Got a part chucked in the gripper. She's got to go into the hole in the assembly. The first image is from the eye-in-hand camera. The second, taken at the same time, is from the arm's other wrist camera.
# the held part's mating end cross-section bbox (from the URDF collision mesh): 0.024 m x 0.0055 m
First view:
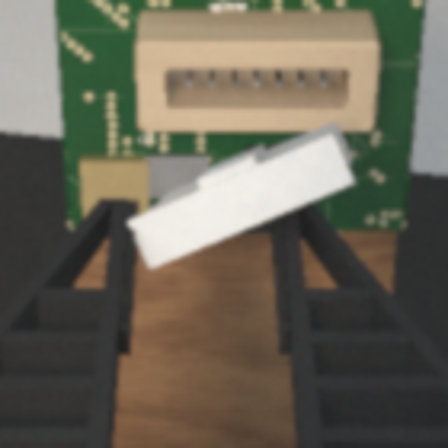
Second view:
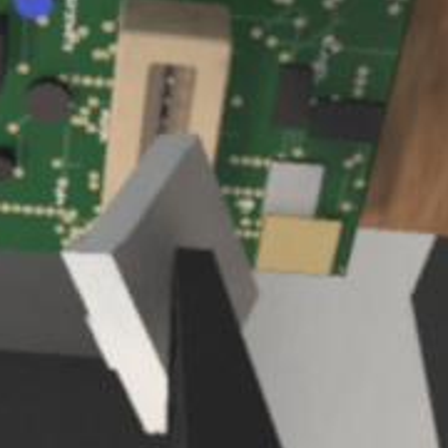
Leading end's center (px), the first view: [258, 177]
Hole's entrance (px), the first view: [257, 88]
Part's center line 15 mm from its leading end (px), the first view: [245, 194]
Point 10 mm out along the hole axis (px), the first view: [259, 126]
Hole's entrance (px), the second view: [162, 147]
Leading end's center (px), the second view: [211, 216]
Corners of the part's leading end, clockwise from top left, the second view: [157, 132], [199, 131], [262, 294], [222, 292]
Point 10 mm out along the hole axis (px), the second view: [163, 195]
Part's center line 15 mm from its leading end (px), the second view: [156, 305]
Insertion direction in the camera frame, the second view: [0.00, -0.51, 0.86]
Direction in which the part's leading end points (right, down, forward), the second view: [0.43, -0.54, 0.72]
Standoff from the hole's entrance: 13 mm
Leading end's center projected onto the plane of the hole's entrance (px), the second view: [207, 152]
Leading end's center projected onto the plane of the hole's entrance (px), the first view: [255, 125]
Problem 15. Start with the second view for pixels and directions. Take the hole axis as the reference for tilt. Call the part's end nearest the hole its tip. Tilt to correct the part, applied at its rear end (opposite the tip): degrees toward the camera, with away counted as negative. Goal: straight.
4.9°
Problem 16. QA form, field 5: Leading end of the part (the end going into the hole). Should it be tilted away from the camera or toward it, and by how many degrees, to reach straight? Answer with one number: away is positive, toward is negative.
4.9°
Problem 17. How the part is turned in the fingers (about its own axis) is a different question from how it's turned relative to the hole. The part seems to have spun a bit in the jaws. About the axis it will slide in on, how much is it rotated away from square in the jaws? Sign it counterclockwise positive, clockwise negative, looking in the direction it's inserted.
24.3°
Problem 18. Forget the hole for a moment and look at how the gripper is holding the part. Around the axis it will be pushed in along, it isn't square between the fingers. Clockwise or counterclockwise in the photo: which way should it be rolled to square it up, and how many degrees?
clockwise, 24.3 degrees
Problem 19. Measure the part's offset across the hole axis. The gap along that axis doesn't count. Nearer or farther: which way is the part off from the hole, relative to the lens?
Farther
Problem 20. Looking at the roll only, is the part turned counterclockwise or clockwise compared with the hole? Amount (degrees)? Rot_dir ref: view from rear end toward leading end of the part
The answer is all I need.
26.0° counterclockwise
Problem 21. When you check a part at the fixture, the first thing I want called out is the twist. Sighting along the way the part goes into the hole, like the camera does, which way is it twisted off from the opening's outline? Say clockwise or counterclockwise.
counterclockwise
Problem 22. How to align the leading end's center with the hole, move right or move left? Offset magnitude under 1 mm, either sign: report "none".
Left
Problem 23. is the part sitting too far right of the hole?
yes
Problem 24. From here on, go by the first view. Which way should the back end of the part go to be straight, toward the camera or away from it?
Away from the camera, by 25.2°.
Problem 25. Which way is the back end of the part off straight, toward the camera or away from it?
Toward the camera, by 25.2°.
